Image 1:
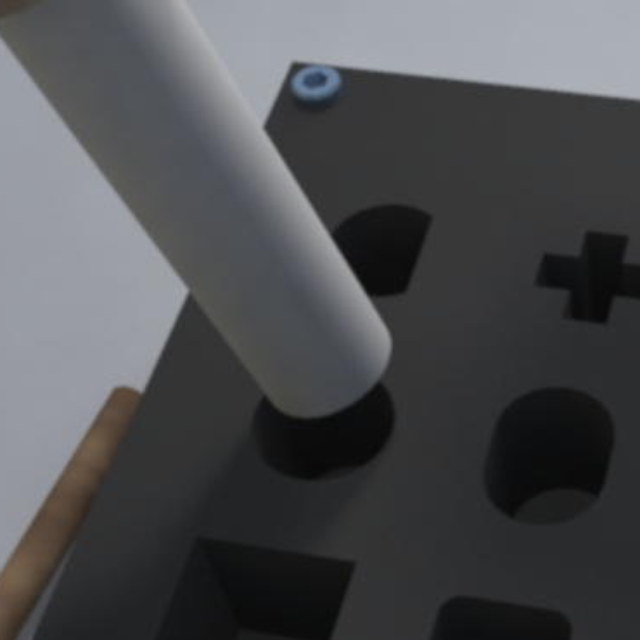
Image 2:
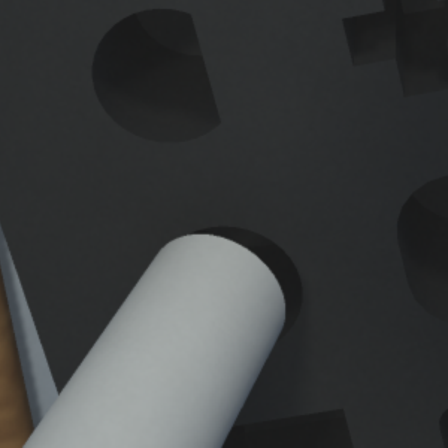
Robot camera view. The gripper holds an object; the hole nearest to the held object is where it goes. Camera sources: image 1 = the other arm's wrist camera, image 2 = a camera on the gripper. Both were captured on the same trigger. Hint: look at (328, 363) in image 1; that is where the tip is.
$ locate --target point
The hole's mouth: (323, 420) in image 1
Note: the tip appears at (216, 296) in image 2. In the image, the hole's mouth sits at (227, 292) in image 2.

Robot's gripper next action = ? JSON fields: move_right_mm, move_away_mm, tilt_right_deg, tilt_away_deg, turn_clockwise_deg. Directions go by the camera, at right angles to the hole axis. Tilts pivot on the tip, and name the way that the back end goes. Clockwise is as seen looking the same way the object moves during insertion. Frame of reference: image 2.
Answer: {"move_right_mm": 1.0, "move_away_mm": 3.8, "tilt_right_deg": 14, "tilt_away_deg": -7, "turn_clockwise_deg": 0}
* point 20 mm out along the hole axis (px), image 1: (289, 312)
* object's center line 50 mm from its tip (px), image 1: (97, 24)
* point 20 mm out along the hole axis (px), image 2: (202, 413)
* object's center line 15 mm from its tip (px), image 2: (158, 393)
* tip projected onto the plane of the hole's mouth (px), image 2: (224, 262)
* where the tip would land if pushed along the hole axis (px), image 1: (337, 395)

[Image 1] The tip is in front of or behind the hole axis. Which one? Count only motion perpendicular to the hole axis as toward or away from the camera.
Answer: behind

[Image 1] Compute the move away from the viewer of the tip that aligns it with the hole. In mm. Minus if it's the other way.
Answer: -3.1
